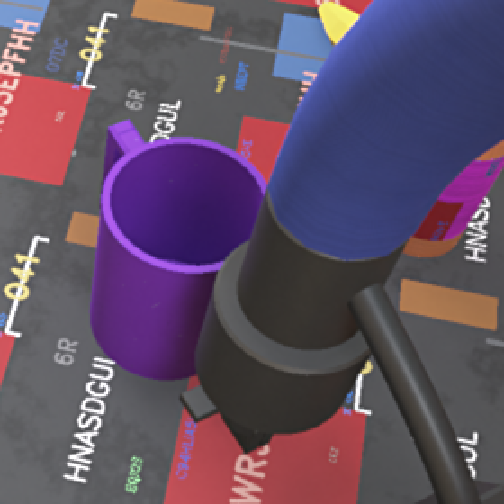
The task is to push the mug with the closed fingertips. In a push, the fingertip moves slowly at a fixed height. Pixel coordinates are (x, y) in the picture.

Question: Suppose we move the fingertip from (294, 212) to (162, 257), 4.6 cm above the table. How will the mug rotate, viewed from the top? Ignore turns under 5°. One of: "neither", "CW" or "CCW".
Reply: neither

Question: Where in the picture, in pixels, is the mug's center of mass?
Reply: (166, 262)

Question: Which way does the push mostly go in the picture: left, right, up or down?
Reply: left
